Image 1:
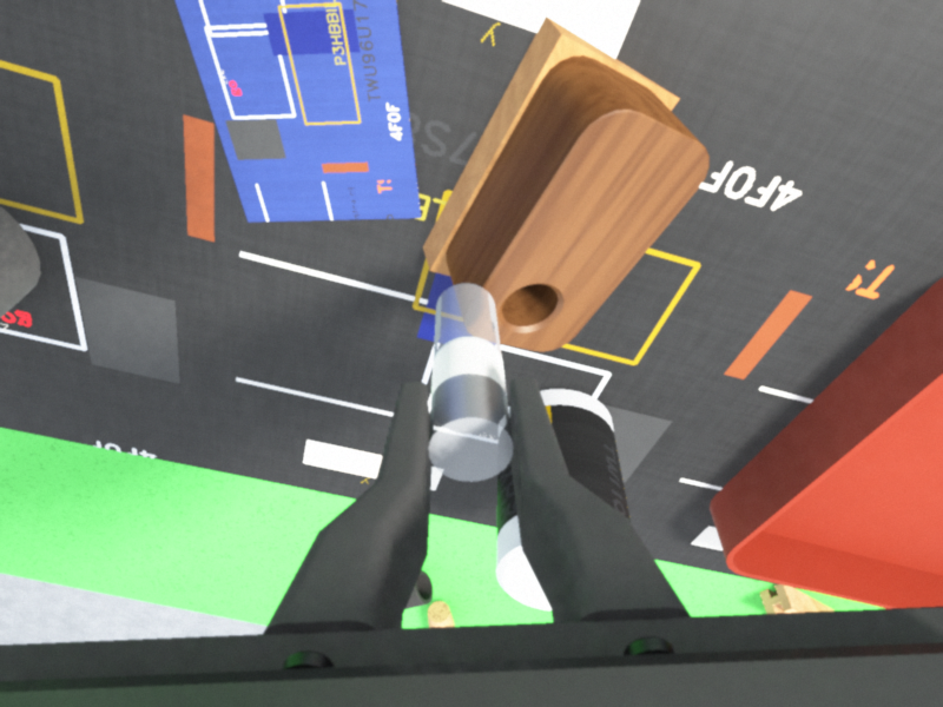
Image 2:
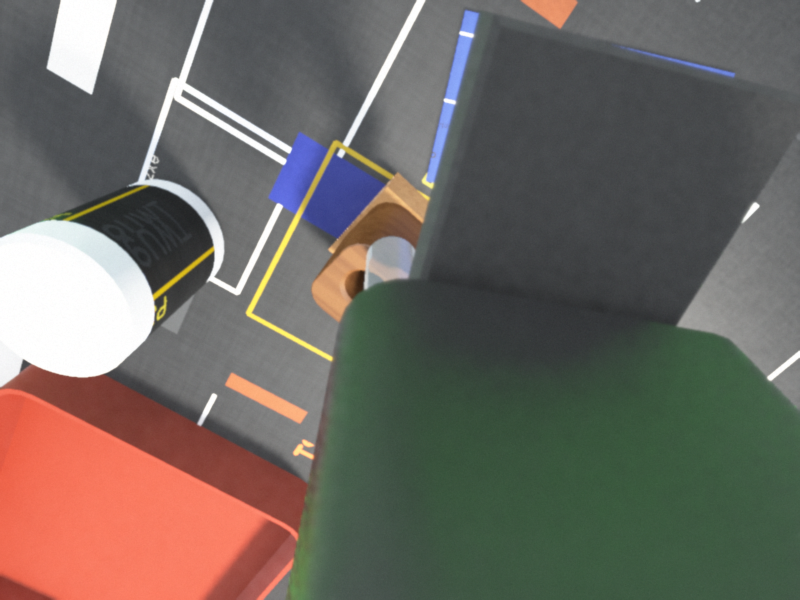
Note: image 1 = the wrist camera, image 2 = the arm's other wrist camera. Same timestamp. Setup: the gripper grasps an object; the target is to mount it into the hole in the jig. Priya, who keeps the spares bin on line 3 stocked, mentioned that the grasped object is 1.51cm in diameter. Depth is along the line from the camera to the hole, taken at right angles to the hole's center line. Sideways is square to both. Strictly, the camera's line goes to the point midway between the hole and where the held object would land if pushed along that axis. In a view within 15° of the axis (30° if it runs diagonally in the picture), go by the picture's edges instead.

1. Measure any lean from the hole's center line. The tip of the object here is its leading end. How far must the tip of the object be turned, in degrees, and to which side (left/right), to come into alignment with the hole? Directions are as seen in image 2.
13 degrees, right

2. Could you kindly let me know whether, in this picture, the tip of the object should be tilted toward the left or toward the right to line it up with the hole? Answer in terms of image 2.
The tip should be tilted toward the right.

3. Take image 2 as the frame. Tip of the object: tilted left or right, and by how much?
Left by 13°

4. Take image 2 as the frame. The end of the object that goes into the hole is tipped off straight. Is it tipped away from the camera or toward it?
away

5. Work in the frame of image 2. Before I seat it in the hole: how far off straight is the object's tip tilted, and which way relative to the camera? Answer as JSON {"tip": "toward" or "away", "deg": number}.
{"tip": "away", "deg": 14}

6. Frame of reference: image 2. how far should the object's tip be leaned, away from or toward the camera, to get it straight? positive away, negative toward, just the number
-14°

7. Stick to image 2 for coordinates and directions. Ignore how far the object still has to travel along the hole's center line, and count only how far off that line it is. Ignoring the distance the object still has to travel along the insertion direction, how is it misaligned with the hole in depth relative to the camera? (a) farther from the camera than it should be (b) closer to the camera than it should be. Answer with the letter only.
b

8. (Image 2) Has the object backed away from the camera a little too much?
No

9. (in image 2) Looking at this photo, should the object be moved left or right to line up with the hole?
It should be moved left.

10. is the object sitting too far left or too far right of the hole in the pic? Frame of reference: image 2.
too far right

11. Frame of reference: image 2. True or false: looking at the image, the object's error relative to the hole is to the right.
True
